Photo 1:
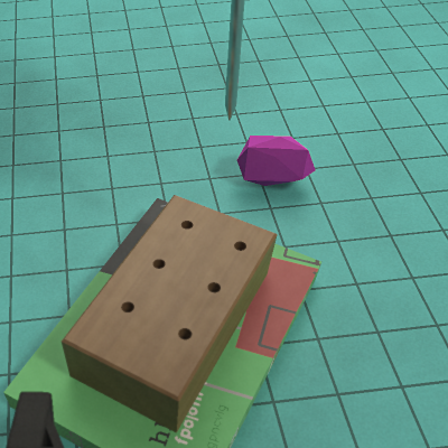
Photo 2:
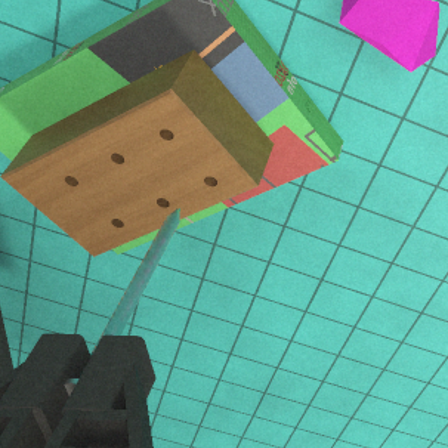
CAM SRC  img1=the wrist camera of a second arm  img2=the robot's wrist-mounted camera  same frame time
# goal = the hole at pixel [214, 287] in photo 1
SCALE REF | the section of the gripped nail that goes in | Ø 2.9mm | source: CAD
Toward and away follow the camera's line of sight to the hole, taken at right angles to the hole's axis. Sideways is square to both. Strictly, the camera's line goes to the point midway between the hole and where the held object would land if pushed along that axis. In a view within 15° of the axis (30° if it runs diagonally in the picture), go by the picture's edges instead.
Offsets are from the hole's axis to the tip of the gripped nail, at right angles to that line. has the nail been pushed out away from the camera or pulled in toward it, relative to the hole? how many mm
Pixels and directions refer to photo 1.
pushed out away from the camera, 31.1 mm
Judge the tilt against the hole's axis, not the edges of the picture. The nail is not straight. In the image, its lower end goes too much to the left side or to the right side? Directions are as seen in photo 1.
right
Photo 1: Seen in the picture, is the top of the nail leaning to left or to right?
left
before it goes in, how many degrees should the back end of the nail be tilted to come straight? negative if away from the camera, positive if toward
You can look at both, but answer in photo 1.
+5°
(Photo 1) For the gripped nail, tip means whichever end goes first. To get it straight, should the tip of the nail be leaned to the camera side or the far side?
Lean it 5° to the far side.
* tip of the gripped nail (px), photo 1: (229, 120)
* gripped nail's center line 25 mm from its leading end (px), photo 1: (236, 17)
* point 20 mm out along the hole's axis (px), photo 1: (221, 235)
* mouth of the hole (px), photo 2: (162, 203)
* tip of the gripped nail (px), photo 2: (179, 208)
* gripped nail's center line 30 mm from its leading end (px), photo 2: (127, 305)
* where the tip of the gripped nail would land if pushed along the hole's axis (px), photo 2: (216, 128)
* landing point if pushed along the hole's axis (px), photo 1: (219, 203)
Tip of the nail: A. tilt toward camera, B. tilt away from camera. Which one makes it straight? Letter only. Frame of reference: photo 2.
A
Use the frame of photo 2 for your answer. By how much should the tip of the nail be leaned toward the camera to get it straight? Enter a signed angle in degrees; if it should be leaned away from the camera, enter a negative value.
6°
